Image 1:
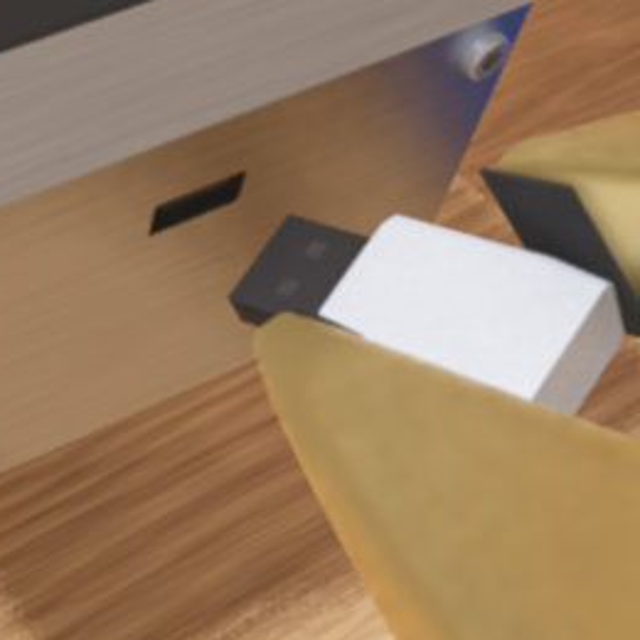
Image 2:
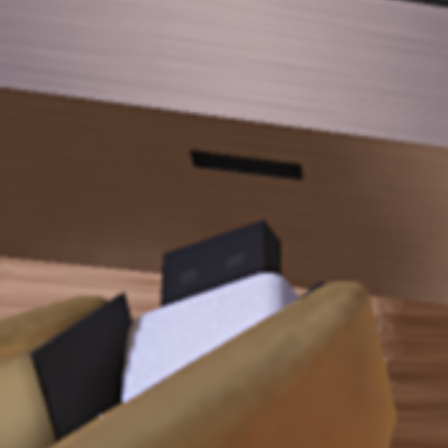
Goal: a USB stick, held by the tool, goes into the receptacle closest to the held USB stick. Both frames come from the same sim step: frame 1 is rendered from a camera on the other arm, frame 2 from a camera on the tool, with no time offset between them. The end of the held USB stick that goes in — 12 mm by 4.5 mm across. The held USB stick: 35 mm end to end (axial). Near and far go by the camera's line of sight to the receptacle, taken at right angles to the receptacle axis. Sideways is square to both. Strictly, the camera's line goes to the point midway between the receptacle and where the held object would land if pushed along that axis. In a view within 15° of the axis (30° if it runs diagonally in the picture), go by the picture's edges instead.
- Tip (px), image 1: [263, 267]
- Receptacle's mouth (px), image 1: [197, 203]
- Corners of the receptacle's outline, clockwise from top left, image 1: [154, 206], [247, 169], [238, 200], [147, 237]
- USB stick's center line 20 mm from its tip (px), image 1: [431, 322]
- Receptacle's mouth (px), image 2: [247, 165]
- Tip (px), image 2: [222, 247]
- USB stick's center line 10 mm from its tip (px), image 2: [221, 306]
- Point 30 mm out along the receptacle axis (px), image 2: [186, 395]
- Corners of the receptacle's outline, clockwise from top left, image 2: [188, 148], [301, 163], [304, 181], [193, 167]
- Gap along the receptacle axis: 12 mm
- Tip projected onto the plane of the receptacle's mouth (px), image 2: [245, 161]
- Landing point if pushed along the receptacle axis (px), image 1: [198, 196]
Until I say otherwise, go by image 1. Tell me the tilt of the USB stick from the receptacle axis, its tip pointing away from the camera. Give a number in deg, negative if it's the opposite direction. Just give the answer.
11
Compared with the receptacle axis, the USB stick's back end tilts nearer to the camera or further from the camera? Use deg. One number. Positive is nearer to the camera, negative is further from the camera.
11
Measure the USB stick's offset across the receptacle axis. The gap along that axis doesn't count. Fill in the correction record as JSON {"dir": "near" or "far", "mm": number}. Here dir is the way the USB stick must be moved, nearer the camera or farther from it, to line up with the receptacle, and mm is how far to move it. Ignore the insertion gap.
{"dir": "far", "mm": 1}
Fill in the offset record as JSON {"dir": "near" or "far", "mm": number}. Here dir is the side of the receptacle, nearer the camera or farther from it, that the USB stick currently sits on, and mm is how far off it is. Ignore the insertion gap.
{"dir": "near", "mm": 1}
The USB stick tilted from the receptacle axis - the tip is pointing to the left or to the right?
Left
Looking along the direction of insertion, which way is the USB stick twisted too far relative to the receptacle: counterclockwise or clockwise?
counterclockwise
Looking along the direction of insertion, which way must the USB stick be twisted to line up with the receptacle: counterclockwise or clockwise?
clockwise
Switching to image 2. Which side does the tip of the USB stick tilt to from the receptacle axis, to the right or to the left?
Left
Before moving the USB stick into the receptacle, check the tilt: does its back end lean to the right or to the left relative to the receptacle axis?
Right
